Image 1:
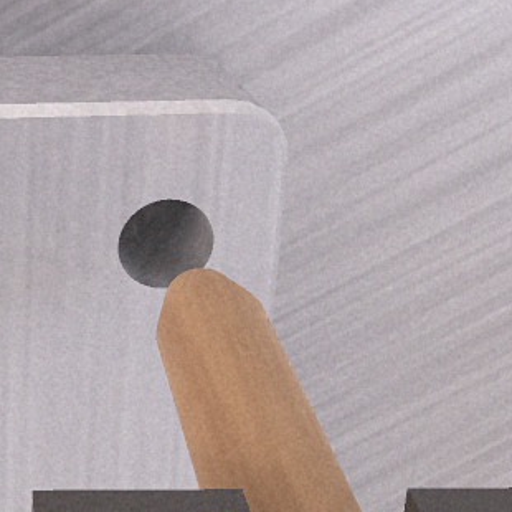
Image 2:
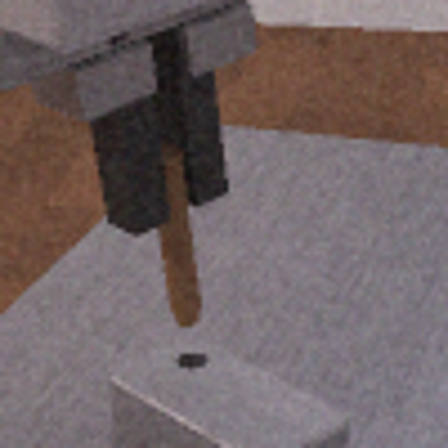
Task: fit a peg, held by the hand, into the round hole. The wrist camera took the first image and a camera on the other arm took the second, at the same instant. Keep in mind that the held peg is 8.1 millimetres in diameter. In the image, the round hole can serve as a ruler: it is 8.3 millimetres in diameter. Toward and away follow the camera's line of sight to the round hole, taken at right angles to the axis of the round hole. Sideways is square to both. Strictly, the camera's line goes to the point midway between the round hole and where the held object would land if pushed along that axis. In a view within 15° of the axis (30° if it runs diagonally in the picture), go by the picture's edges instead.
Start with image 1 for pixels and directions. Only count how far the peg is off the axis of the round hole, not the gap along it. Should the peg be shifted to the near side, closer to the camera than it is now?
No
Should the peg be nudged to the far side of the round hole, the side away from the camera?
Yes
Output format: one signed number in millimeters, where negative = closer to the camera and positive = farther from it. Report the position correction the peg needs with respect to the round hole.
0.7
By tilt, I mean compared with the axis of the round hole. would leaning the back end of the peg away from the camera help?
yes
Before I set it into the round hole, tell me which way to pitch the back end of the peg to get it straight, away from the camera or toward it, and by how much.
Away from the camera by 3.0°
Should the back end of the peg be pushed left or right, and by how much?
Right, 4.7°
